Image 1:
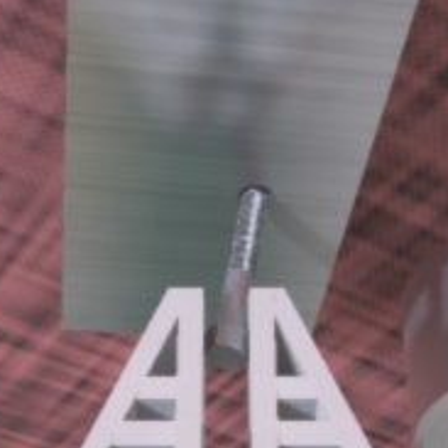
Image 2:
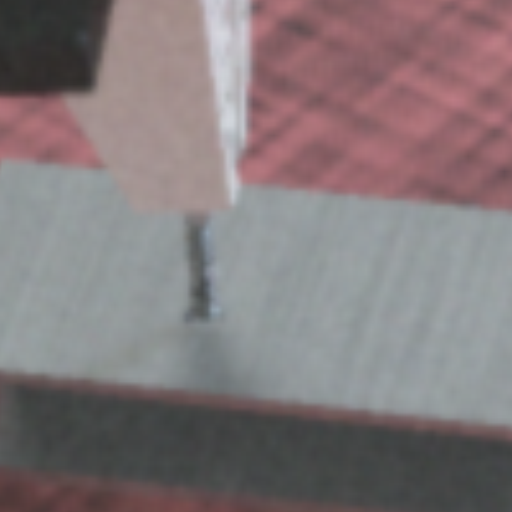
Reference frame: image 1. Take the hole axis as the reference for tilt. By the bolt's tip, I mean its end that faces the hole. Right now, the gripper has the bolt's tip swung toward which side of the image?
Right
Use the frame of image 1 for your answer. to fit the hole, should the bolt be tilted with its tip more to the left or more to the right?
left
